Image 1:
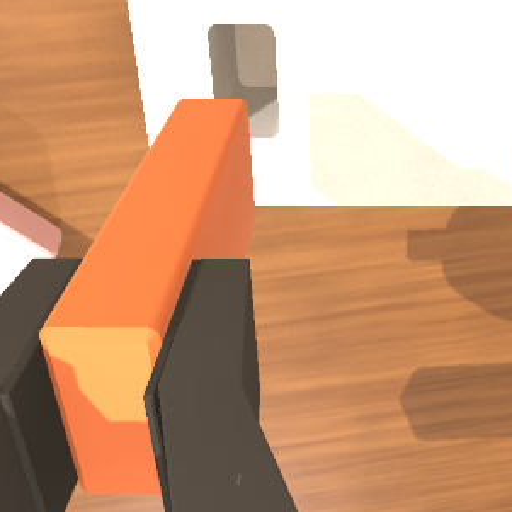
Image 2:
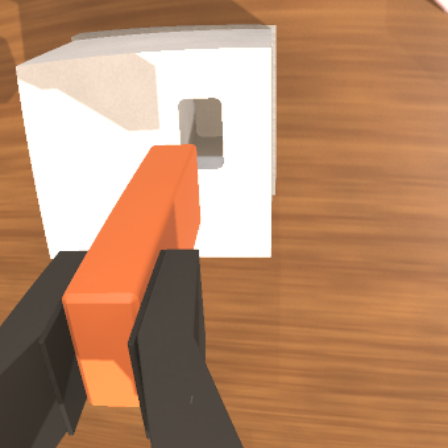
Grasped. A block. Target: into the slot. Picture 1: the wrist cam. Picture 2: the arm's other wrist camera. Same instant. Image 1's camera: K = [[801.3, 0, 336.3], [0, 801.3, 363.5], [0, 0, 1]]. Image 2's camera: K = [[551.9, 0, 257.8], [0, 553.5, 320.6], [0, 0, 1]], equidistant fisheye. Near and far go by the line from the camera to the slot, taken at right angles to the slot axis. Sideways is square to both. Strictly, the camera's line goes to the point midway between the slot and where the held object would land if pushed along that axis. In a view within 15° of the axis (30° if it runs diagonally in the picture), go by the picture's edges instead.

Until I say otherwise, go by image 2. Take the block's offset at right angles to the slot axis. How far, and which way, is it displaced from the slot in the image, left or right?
1 mm left
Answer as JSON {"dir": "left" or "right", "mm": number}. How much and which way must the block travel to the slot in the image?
{"dir": "right", "mm": 1}
